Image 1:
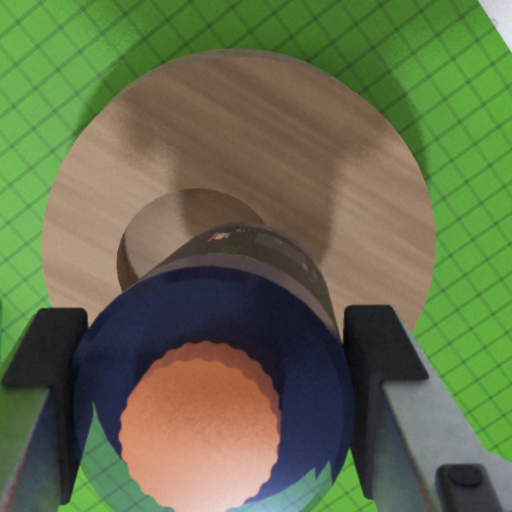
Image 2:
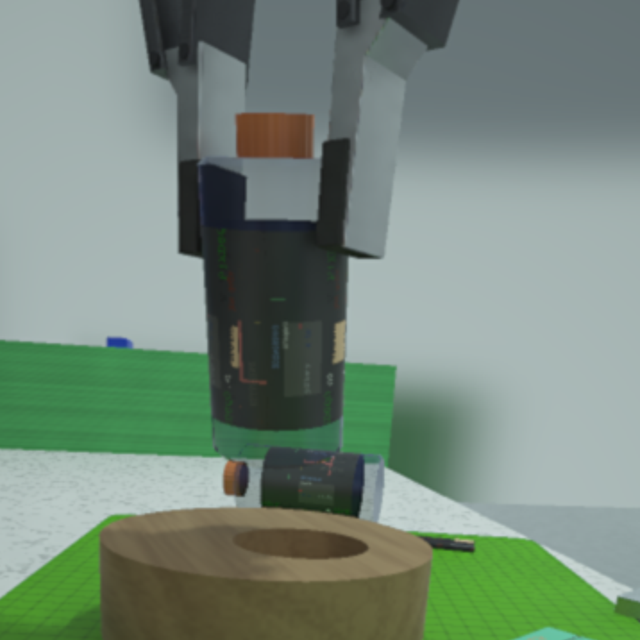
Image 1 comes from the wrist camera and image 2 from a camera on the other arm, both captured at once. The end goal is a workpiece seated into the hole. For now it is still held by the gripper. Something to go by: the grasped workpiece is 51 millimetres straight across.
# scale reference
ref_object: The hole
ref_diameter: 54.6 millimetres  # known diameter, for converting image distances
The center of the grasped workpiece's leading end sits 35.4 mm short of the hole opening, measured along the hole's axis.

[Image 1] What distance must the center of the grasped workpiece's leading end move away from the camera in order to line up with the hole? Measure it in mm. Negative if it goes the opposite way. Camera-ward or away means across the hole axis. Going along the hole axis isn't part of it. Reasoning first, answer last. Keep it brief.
Image 1: leading end at (243, 307), hole at (197, 266)
Image 2: leading end at (277, 448), hole at (300, 542)
Let g be the gap along the axis, d the offset away from image 1's camera, and s the offset to the right in image 1
s ≈ 14.4 mm
In image 1 it looks 11.2 mm out along the axis: 0.34 g + 0.94 d - 0.07 s = 11.2
In image 2 it looks 36.5 mm out along the axis: 0.98 g + 0.17 d + 0.13 s = 36.5
Solving: g = 35.3 mm, d = 0.2 mm
Answer: -0.2
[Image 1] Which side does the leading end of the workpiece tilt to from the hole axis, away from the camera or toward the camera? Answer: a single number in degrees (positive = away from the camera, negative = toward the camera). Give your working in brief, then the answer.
If it were straight, the workpiece would be seen about 23° from end-on
It's seen about 11° from end-on
Its back end leans 23 - 11 = 12° toward the camera, so its leading end points away from the camera
Answer: 12
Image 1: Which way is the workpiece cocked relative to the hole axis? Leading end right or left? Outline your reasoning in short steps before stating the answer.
Leading end at (243, 307)
50 mm back along its center line: (229, 347)
If it were straight, that would be at (251, 388)
The difference has a component of 20.7 px left
At about 4.26 px/mm, that's 20.7 / 4.26 = 4.9 mm
Its back end leans asin(4.9 / 50) = 6° that way, so its leading end points right
Answer: right
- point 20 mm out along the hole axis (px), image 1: (196, 287)
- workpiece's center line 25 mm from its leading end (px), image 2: (277, 384)
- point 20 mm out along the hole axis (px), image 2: (303, 492)
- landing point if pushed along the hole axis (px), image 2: (273, 536)
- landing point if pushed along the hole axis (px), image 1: (240, 266)
